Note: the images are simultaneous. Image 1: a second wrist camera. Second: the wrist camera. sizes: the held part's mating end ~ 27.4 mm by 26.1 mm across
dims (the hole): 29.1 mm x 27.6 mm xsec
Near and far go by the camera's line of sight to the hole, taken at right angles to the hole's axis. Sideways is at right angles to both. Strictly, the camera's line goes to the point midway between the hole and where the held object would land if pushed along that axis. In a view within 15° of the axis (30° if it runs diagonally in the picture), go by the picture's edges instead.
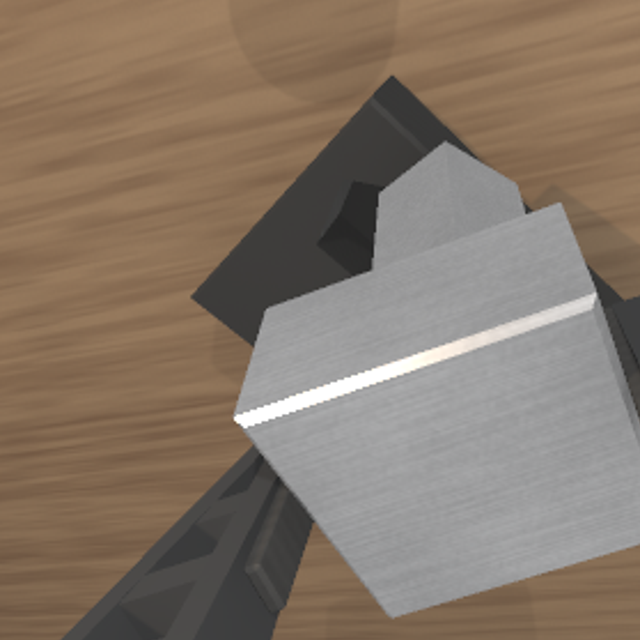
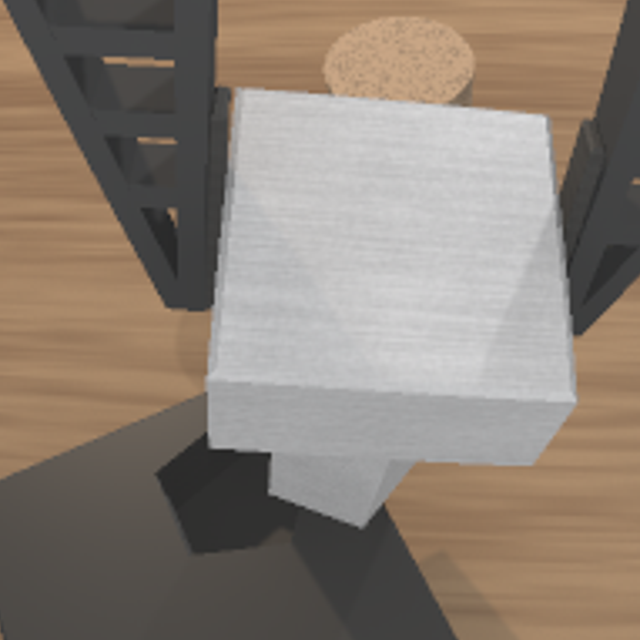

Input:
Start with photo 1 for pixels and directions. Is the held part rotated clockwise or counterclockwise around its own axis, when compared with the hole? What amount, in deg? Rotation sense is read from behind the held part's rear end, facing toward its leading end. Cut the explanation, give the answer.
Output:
clockwise, 26°

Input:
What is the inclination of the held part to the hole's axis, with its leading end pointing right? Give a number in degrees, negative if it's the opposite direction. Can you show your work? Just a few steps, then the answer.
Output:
Leading end at (449, 208)
50 mm back along its center line: (465, 370)
If it were straight, that would be at (386, 358)
The difference has a component of 76.2 px right
At about 7.05 px/mm, that's 76.2 / 7.05 = 10.8 mm
Its rear end leans asin(10.8 / 50) = 12° that way, so its leading end points left
Final answer: -12

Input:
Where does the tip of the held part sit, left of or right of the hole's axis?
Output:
right

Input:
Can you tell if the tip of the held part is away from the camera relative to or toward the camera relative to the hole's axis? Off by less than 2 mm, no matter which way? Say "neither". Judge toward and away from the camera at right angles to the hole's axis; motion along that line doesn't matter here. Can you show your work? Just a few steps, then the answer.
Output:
Photo 1: leading end at (449, 208), hole at (381, 238)
Photo 2: leading end at (338, 451), hole at (234, 486)
Let g be the gap along the axis, d the offset away from photo 1's camera, and s the offset to the right in photo 1
s ≈ 10.0 mm
In photo 1 it looks -12.1 mm out along the axis: 0.53 g + 0.85 d - 0.05 s = -12.1
In photo 2 it looks -1.2 mm out along the axis: 0.47 g - 0.29 d - 0.83 s = -1.2
Solving: g = 4.8 mm, d = -16.7 mm
Final answer: toward
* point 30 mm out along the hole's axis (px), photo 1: (337, 314)
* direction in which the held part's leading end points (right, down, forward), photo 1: [-0.08, -0.53, 0.85]
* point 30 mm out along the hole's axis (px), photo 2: (200, 400)
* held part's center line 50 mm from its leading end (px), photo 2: (375, 314)
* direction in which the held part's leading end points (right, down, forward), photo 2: [-0.09, 0.50, 0.86]
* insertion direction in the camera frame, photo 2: [0.10, 0.60, 0.80]
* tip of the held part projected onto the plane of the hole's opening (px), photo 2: (341, 463)
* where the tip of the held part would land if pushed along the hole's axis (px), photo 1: (453, 198)
